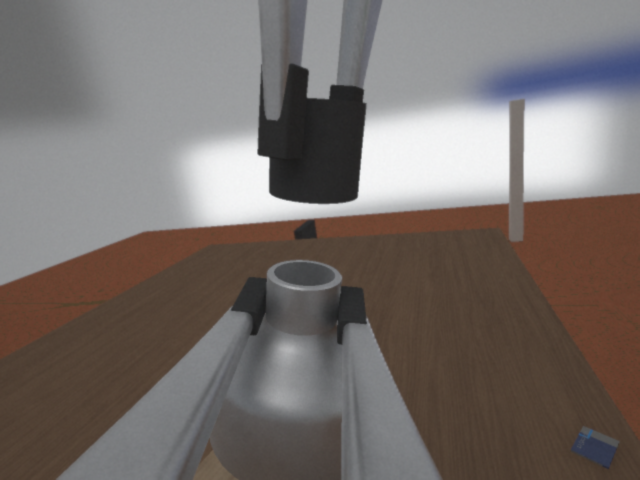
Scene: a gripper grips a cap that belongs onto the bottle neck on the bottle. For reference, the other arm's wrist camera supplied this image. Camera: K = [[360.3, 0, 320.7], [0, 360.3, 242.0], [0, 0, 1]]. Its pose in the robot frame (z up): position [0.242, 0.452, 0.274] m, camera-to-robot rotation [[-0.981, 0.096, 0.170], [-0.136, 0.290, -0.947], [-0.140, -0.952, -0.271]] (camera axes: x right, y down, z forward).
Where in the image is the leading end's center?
(313, 194)

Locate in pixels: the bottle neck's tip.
(304, 273)

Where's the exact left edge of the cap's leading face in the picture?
(269, 191)

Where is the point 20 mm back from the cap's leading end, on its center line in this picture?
(316, 137)

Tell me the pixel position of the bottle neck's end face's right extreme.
(340, 275)

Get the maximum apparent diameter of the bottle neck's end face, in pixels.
72

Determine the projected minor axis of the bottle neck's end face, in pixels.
28

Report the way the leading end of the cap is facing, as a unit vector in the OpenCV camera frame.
[-0.06, 0.94, 0.33]

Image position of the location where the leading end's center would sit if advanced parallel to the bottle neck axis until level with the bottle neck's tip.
(307, 271)

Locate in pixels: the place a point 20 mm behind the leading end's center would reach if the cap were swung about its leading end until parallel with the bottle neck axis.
(318, 137)

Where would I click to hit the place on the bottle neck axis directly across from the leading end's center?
(310, 194)

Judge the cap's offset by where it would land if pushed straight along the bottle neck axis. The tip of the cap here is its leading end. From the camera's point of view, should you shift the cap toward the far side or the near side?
The near side

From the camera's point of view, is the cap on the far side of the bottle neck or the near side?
The far side

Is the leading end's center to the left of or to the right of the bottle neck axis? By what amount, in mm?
1.0 mm right

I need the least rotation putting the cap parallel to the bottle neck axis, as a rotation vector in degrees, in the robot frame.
[2, -1, 0]

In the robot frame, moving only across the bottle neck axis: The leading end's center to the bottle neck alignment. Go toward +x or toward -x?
+x

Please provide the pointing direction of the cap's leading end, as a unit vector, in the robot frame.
[0.20, -0.03, -0.98]

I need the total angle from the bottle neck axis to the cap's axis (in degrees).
2
